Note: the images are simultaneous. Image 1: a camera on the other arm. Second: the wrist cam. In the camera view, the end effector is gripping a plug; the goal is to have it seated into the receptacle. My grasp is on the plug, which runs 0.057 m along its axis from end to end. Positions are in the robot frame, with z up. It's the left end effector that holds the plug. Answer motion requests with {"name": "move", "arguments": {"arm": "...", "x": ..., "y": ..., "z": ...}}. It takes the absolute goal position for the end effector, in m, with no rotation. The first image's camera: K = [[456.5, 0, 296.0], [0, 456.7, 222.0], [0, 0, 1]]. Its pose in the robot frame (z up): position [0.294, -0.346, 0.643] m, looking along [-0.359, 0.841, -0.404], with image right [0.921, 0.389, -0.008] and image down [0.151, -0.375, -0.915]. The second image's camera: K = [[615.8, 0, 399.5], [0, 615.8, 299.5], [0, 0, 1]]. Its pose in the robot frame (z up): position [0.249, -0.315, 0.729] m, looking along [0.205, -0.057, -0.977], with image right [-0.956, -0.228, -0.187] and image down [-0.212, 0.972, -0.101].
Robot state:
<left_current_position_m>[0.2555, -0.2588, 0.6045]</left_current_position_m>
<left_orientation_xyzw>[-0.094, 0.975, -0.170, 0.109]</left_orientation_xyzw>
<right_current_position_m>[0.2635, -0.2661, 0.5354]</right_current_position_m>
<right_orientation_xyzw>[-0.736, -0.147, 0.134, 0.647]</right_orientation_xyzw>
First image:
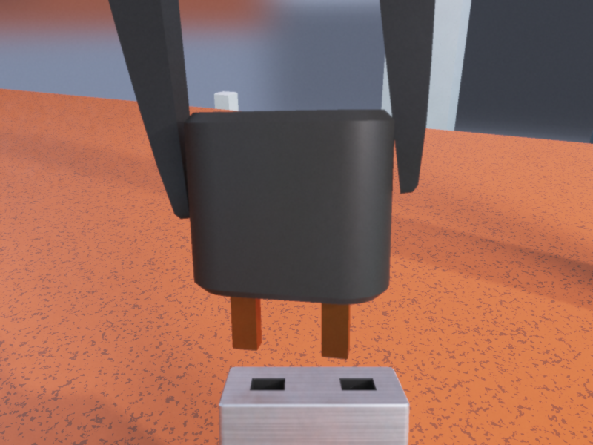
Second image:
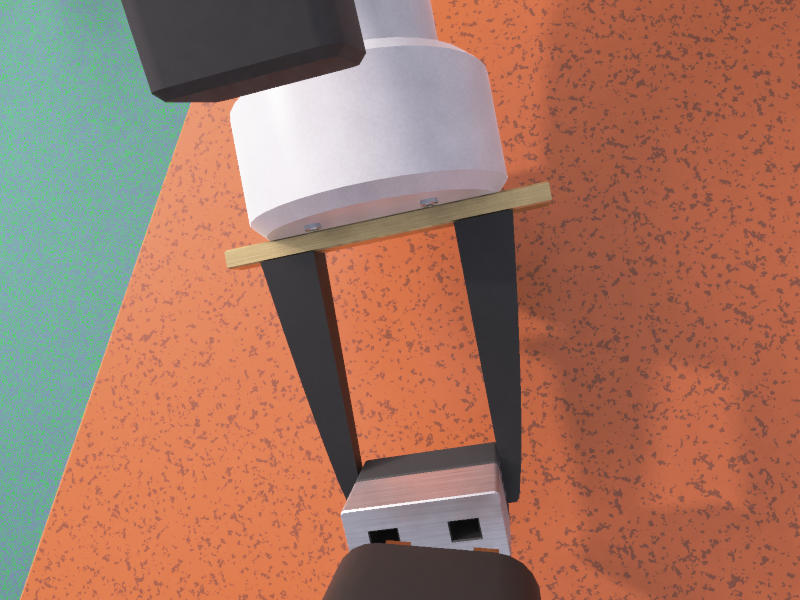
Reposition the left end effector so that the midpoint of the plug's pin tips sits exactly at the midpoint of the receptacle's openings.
{"name": "move", "arguments": {"arm": "left", "x": 0.2614, "y": -0.2589, "z": 0.5964}}

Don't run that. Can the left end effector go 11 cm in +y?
{"name": "move", "arguments": {"arm": "left", "x": 0.2555, "y": -0.1488, "z": 0.6045}}
